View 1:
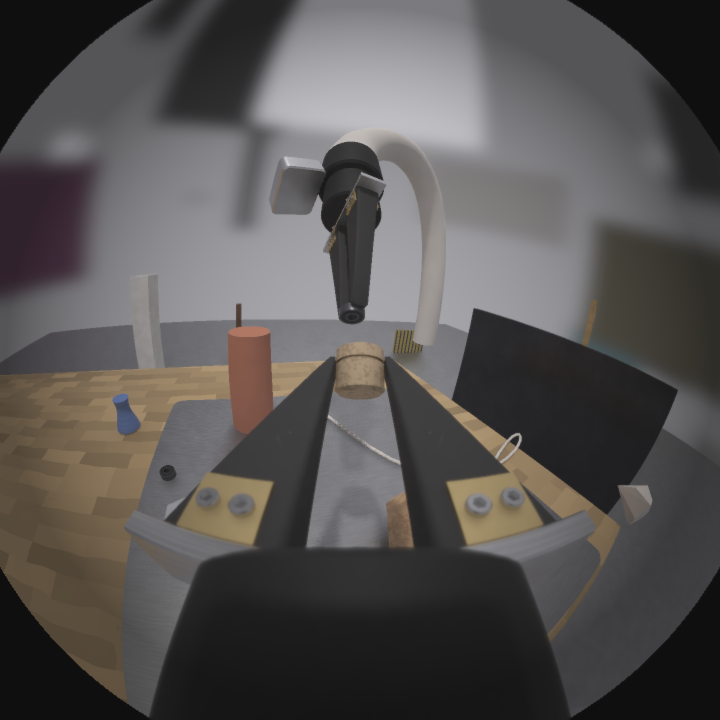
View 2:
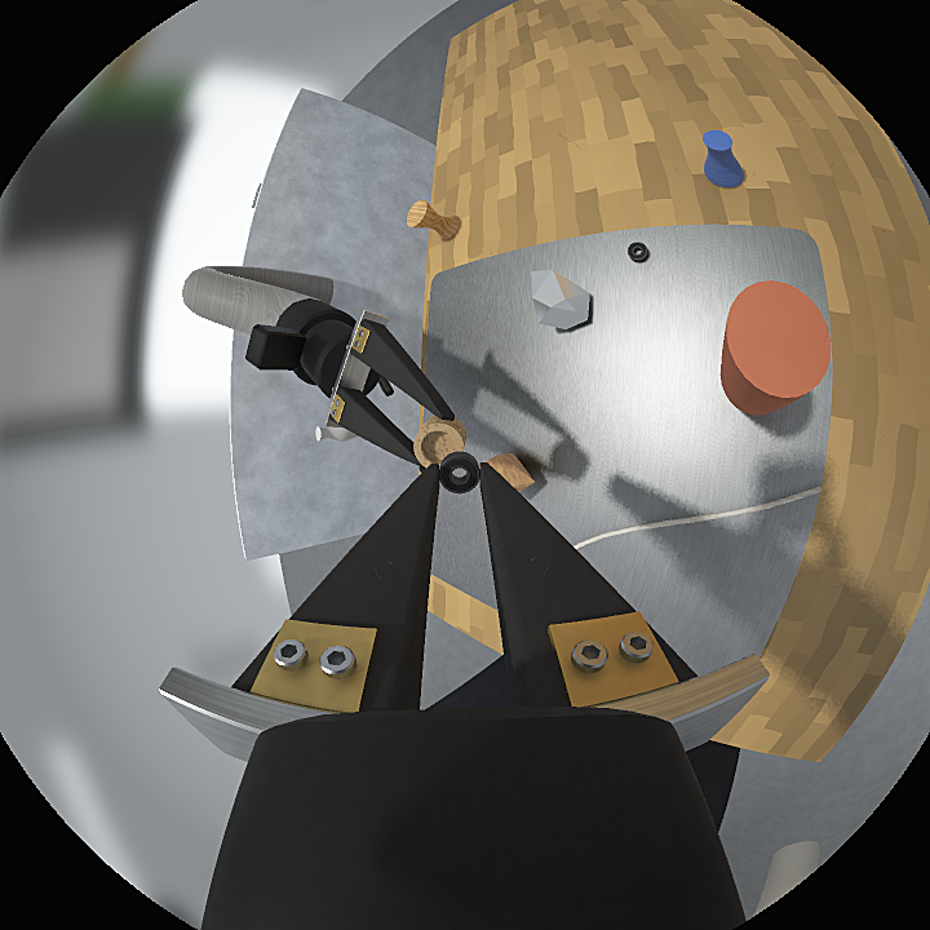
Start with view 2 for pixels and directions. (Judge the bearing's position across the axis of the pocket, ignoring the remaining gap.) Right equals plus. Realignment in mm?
-12 mm
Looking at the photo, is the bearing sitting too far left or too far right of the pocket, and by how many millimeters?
Too far right, 12 mm
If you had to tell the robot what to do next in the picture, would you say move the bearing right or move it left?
I'd say move it left.
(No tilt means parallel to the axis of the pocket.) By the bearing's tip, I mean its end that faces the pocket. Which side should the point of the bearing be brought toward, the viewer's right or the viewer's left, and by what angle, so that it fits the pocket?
The viewer's right, 4°
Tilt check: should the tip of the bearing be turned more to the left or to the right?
right
